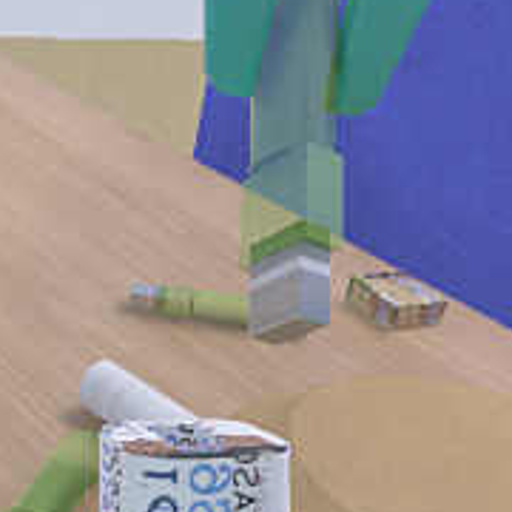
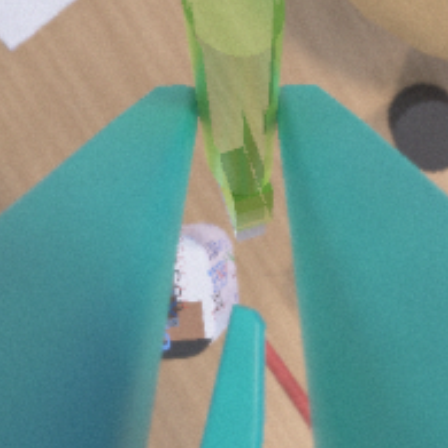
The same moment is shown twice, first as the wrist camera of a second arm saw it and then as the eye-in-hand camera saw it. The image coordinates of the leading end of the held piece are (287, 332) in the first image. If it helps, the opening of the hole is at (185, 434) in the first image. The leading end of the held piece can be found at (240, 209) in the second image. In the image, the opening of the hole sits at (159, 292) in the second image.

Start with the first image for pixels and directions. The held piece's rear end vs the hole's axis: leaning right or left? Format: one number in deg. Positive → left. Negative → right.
-1

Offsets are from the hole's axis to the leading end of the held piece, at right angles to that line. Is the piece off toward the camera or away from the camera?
away from the camera

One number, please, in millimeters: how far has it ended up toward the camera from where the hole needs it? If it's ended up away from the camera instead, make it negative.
-19 mm

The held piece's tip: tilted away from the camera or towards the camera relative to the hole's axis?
Towards

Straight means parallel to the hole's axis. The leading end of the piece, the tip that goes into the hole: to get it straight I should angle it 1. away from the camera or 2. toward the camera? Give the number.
1

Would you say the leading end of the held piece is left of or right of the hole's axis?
Right

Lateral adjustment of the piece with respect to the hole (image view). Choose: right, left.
Left

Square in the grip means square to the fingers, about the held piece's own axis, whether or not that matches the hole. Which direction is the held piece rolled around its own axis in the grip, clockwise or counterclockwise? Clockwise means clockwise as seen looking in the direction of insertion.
Counterclockwise

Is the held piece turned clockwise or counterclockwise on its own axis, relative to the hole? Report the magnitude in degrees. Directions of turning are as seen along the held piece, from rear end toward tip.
14° counterclockwise

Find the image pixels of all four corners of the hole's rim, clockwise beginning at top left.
(143, 426), (193, 424), (230, 442), (175, 445)

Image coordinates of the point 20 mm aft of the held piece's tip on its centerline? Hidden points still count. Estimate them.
(290, 189)

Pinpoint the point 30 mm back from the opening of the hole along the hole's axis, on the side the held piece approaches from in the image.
(188, 161)

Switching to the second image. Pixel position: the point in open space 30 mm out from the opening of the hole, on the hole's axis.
(111, 320)

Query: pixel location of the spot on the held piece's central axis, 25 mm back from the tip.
(238, 148)

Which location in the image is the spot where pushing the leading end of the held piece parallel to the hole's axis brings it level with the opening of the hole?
(249, 206)

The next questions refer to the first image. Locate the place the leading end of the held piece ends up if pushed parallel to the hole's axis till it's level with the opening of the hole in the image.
(285, 409)
